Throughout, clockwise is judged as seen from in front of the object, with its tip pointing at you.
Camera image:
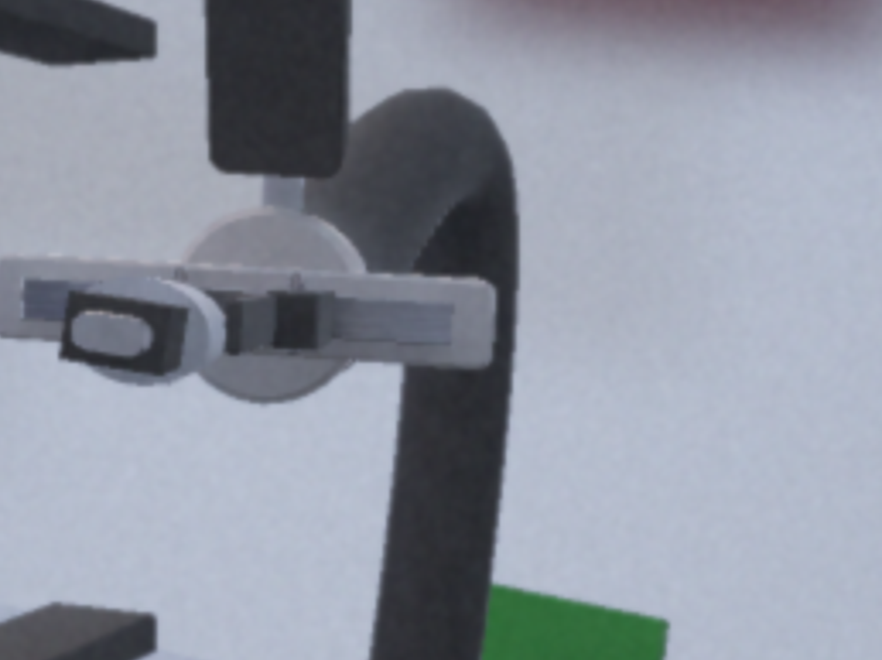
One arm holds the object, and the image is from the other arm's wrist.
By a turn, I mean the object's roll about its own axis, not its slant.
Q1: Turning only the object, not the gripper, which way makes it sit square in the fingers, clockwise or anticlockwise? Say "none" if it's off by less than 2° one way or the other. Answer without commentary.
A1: Anticlockwise
